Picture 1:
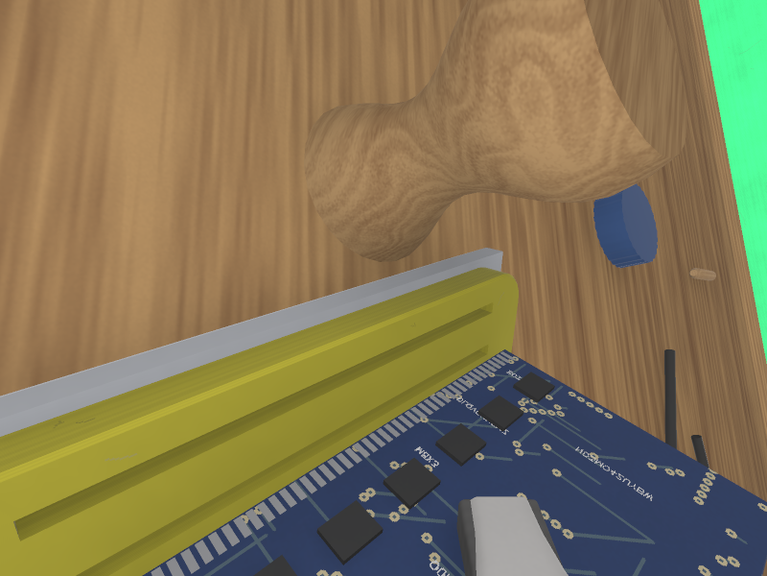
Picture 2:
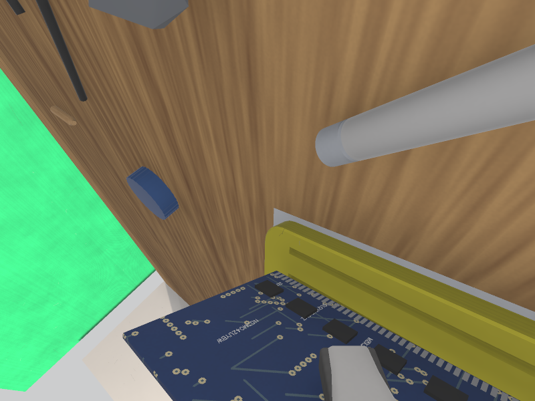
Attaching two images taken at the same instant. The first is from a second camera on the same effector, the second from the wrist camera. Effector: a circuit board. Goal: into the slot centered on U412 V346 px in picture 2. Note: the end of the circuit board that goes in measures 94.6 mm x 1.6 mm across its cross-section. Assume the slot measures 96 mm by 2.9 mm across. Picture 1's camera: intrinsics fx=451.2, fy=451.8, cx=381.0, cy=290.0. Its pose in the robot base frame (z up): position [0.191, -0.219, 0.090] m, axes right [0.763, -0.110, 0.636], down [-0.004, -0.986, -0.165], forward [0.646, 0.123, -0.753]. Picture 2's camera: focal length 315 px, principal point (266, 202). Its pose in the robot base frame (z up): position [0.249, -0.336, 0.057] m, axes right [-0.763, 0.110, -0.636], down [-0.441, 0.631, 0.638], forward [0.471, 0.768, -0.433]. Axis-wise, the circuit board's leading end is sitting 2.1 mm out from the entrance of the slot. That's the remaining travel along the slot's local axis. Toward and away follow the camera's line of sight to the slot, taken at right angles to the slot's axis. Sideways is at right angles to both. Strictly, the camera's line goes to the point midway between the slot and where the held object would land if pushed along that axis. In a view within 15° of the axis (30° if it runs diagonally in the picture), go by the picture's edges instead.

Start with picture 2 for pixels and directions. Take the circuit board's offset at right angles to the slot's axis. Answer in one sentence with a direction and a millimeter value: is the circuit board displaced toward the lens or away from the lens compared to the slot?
It is displaced 1.1 mm toward the lens.
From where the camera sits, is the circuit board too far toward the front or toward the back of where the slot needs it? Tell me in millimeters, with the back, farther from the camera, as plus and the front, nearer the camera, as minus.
-1.1 mm
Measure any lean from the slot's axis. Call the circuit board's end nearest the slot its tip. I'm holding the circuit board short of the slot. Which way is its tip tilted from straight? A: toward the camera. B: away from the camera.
B
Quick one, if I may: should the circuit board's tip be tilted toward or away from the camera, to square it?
Toward
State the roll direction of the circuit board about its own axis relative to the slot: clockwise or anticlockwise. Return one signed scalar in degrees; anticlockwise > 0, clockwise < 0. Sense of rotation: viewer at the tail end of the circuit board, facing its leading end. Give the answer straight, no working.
+1
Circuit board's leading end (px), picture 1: (371, 434)
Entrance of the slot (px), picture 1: (346, 429)
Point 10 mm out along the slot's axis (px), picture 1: (383, 456)
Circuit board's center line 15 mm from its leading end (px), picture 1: (428, 486)
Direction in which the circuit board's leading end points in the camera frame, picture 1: [-0.68, -0.42, 0.60]
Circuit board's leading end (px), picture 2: (395, 336)
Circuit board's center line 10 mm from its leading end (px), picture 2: (381, 351)
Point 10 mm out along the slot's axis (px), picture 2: (398, 367)
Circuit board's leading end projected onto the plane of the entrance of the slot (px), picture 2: (398, 332)
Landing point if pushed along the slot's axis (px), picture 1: (364, 429)
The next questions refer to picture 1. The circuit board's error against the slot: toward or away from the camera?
Away
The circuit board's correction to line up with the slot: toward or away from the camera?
Toward
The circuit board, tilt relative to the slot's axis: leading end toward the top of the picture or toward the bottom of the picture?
Up
